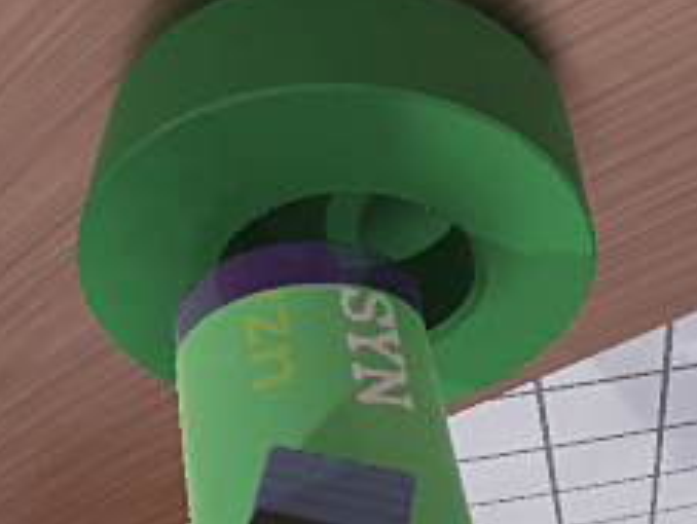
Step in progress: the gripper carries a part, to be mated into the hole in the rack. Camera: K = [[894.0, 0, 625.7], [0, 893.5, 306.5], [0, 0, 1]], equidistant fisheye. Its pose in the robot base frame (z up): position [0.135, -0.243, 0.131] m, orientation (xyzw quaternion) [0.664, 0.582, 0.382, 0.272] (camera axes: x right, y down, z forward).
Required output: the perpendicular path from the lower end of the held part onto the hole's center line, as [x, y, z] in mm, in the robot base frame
[9.6, 7.4, 0.0]
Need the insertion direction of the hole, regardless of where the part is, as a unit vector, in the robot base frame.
[0.00, 0.00, -1.00]
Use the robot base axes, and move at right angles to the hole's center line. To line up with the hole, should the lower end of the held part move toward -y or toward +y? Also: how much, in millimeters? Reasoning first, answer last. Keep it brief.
Move to the right ≈ 9.9 mm, along [0.30, 0.95, 0.00]
Move further from the camera ≈ 6.9 mm, along [0.95, -0.30, 0.00]
y: 9.9 × 0.95 + 6.9 × -0.3 = 7.3 mm
So: 7.3 mm +y
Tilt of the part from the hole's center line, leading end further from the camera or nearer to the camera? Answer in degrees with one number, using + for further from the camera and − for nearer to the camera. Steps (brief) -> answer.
If it were straight, the part would be seen about 54° from end-on
It's seen about 57° from end-on
Its tail end leans 57 - 54 = 3° further from the camera, so its leading end points nearer to the camera
So: -3
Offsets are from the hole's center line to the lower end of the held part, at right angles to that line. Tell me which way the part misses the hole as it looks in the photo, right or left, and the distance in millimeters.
Left, 9.9 millimeters
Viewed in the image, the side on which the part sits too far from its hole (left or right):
Left
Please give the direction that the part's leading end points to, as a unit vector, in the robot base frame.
[-0.10, -0.11, -0.99]
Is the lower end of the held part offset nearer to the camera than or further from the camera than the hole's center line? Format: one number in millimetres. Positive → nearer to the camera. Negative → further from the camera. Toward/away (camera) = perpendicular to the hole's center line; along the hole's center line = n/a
6.9
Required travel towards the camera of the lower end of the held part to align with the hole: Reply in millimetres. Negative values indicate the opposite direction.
-6.9
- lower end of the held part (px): [295, 307]
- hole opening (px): [351, 287]
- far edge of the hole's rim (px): [348, 356]
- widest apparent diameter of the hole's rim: 250 px
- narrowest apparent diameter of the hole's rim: 155 px
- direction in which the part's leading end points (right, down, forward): [-0.30, -0.83, 0.46]
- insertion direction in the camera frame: [-0.19, -0.81, 0.56]
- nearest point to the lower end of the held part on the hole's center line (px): [352, 331]
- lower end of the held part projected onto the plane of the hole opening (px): [297, 262]
